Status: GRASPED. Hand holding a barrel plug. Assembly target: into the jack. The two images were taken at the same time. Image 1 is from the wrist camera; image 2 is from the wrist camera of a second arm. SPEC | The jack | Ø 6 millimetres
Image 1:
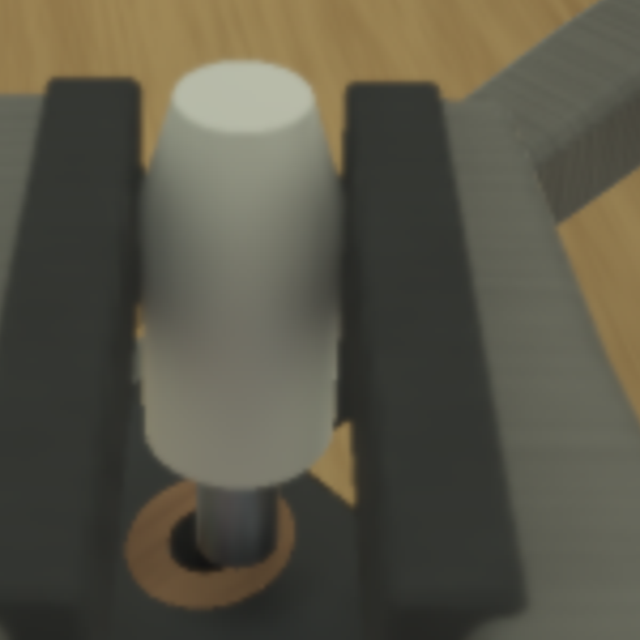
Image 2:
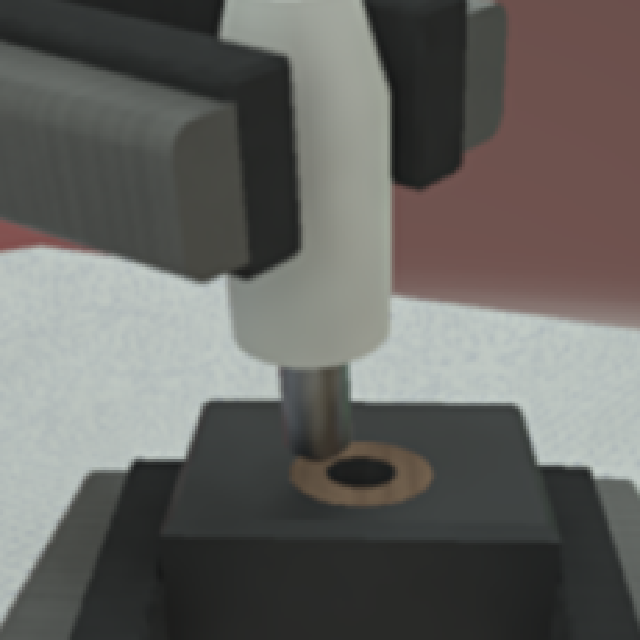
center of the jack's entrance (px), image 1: (210, 539)
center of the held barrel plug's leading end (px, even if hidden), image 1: (237, 547)
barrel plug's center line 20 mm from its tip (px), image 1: (240, 309)
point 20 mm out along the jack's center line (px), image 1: (160, 327)
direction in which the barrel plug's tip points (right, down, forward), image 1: [-0.01, 0.84, 0.55]
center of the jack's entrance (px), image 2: (361, 472)
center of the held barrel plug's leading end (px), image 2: (318, 448)
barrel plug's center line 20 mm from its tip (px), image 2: (305, 213)
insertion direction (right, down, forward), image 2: [-0.02, 0.87, 0.49]
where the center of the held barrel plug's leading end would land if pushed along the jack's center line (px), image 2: (318, 471)
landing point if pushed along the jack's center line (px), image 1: (242, 567)
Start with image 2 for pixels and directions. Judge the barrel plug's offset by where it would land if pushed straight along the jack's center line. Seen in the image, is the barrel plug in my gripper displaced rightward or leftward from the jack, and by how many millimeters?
Leftward, 3.5 mm
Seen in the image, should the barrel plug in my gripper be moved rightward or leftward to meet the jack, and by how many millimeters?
Rightward, 3.5 mm
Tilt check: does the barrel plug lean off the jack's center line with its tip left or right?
right
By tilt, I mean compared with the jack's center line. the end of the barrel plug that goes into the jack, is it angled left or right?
right
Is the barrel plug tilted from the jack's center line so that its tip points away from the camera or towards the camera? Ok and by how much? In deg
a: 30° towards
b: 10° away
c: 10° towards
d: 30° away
b
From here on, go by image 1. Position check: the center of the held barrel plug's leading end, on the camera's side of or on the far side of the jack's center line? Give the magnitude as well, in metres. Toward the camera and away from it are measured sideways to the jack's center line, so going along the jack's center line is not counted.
0.0031 m to the camera's side
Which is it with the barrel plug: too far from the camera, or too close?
Too close to the camera, 3.1 mm.
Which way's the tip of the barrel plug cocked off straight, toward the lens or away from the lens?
Toward
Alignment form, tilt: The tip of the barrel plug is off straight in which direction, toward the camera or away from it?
The tip is off straight by 3° toward the camera.
